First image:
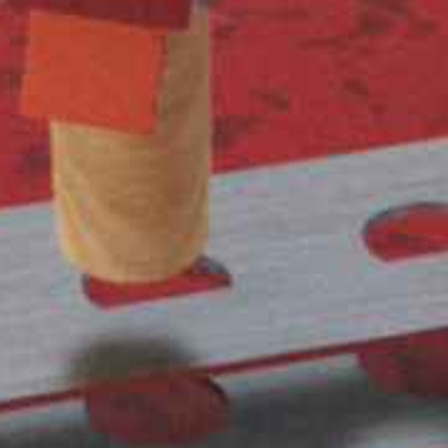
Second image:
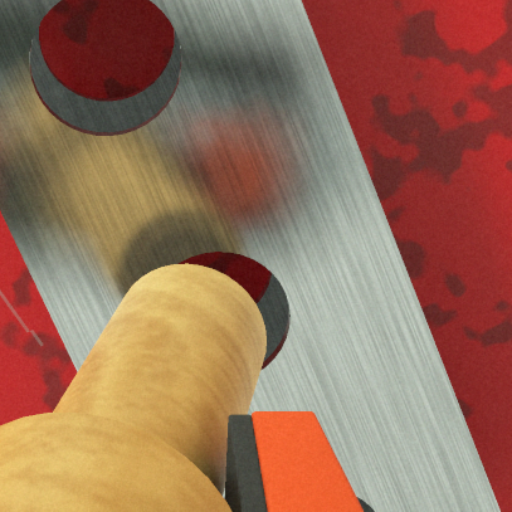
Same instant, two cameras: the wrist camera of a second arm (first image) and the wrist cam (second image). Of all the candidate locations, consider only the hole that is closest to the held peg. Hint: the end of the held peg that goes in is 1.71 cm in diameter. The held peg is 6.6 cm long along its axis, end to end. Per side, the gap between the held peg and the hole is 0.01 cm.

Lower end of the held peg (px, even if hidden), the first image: (133, 241)
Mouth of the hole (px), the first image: (156, 283)
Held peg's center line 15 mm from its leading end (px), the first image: (130, 143)
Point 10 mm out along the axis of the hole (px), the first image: (156, 208)
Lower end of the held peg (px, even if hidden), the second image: (193, 327)
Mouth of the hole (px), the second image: (218, 319)
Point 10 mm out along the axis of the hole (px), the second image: (225, 356)
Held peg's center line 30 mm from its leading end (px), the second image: (130, 466)
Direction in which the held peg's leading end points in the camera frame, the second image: [0.27, -0.27, 0.93]
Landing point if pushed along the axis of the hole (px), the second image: (190, 301)
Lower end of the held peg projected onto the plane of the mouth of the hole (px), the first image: (133, 297)

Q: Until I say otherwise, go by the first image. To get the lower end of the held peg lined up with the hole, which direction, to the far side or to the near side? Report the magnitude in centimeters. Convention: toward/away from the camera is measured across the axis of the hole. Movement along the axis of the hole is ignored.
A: Far side, 0.32 cm

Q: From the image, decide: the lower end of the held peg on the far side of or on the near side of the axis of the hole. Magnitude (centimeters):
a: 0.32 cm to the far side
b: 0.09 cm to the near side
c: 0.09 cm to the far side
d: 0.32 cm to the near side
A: d

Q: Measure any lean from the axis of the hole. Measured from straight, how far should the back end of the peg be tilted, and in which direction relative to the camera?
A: 14°, away from the camera

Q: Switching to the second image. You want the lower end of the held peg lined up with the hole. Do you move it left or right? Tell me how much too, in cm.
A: Right, 0.29 cm
